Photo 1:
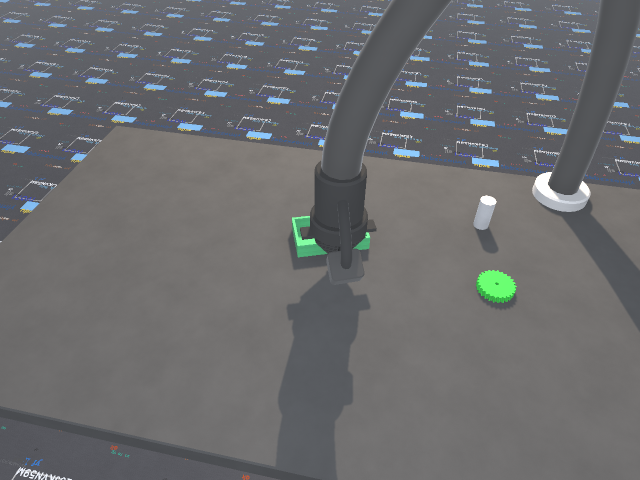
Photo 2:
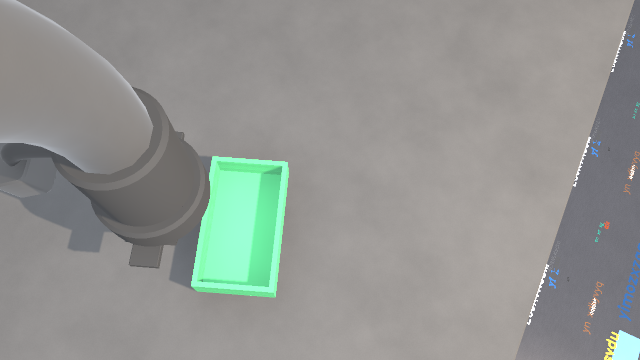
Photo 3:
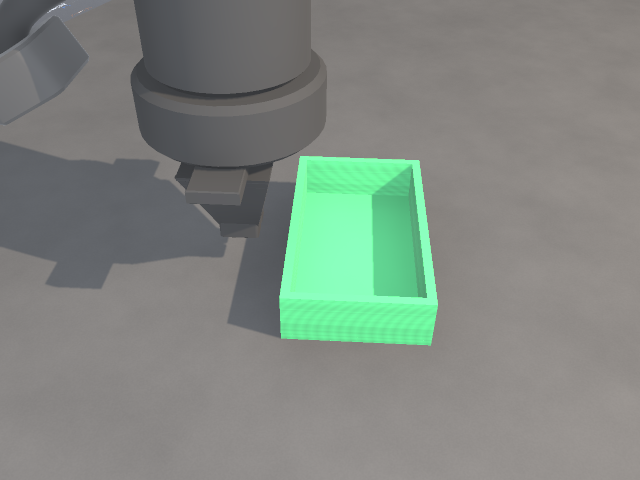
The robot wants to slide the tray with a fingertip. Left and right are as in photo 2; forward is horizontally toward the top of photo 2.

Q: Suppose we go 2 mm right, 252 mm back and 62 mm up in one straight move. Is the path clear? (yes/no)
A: yes
